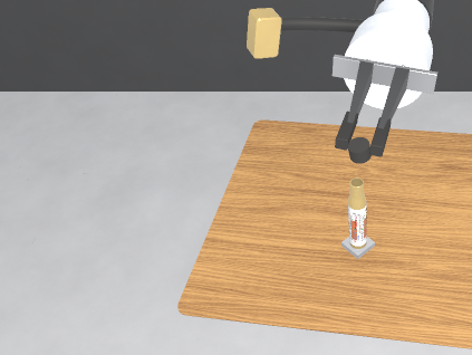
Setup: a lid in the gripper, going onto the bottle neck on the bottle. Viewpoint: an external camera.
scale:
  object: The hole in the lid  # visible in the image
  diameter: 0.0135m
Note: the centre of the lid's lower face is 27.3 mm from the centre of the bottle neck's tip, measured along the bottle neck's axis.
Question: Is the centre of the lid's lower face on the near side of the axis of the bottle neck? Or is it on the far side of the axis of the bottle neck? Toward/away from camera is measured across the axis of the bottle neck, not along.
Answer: Far side

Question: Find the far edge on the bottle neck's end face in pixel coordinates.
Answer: (356, 177)

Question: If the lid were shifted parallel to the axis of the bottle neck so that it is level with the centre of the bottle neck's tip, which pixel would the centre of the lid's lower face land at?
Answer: (361, 179)

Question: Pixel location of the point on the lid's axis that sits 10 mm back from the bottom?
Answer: (359, 147)

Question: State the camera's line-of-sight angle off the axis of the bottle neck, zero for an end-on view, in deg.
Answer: 46

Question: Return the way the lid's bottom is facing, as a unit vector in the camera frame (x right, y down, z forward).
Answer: [0.16, 0.66, 0.73]

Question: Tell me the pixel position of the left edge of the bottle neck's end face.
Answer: (349, 182)

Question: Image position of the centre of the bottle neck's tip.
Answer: (356, 182)

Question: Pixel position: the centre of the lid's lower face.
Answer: (360, 155)

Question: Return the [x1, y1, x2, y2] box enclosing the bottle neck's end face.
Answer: [349, 177, 363, 187]

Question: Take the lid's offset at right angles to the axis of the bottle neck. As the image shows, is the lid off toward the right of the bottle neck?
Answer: Yes

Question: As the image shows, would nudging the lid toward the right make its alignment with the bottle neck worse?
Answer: Yes

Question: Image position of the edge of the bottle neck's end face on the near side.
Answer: (356, 187)

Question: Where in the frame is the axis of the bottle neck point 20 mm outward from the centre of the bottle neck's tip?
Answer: (356, 165)

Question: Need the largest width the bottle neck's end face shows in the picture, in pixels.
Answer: 14

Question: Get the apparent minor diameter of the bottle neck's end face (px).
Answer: 10

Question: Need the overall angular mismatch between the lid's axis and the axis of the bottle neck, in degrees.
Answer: 8

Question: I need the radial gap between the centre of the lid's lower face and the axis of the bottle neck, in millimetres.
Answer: 4.9
